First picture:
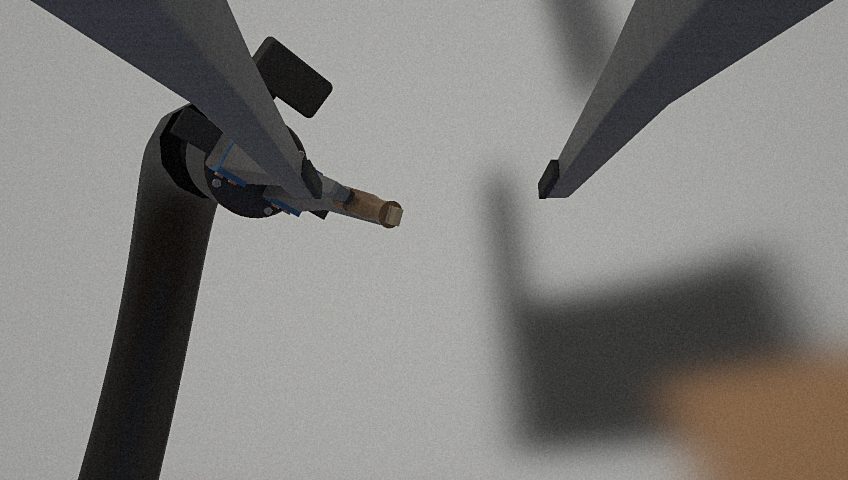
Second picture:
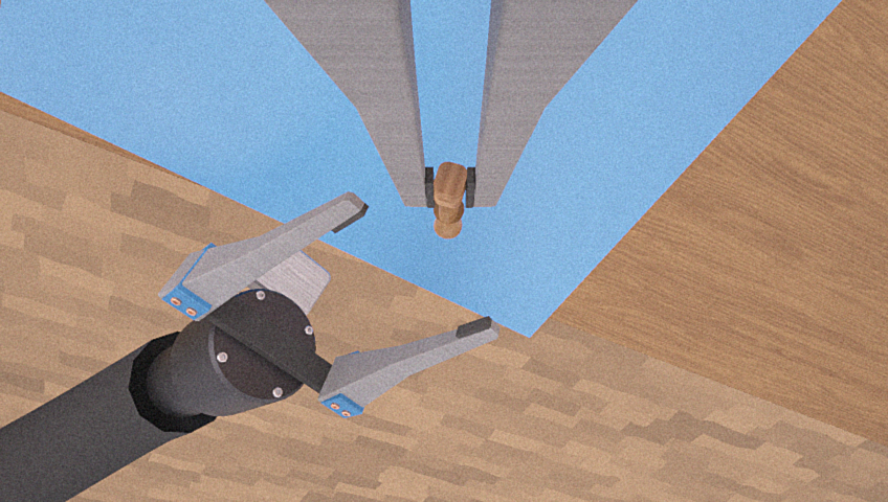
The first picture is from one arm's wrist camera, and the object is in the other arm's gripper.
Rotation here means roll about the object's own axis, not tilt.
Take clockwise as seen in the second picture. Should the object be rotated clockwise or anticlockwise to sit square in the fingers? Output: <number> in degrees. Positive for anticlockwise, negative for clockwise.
16
